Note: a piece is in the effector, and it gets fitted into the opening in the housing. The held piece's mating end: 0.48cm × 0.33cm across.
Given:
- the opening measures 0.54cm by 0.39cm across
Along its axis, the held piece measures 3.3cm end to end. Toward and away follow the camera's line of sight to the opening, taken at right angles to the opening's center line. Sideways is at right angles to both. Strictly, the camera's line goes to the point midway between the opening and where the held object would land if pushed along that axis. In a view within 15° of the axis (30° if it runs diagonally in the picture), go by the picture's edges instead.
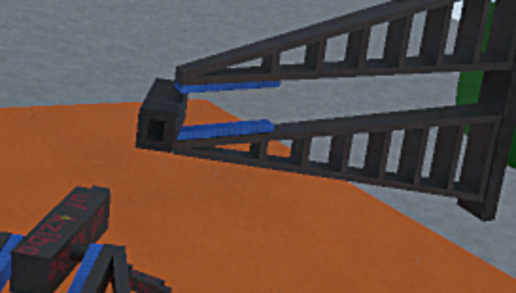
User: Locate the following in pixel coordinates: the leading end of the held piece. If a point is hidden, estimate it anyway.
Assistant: (101, 197)
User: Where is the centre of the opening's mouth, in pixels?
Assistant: (155, 130)
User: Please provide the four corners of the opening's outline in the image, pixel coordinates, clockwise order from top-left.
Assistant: (148, 118), (165, 121), (162, 142), (146, 139)
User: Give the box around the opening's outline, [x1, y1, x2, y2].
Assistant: [146, 118, 165, 142]
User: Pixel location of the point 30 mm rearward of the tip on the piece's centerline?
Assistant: (36, 267)
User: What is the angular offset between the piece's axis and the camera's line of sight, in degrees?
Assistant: 30.9°
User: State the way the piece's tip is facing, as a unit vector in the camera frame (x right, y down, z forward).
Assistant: [0.15, -0.29, 0.95]
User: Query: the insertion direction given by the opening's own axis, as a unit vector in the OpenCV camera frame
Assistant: [0.00, -0.31, 0.95]
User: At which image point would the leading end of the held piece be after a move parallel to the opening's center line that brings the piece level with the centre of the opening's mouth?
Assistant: (143, 115)
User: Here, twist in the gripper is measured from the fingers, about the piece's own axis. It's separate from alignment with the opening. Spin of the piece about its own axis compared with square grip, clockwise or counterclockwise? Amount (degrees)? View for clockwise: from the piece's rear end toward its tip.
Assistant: 0.0°
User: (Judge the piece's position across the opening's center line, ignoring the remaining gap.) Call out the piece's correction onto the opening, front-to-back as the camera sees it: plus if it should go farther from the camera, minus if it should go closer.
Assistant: +2 mm
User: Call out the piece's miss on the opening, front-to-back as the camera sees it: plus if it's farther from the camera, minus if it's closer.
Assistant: -2 mm
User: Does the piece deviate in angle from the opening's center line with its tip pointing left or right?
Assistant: right
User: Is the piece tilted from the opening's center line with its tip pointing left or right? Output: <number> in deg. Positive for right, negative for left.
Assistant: +8.0
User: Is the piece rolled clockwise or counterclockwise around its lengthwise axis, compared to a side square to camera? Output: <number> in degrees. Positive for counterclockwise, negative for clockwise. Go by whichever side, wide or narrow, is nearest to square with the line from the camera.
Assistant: +34.8
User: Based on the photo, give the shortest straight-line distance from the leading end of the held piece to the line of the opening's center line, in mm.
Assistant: 5 mm
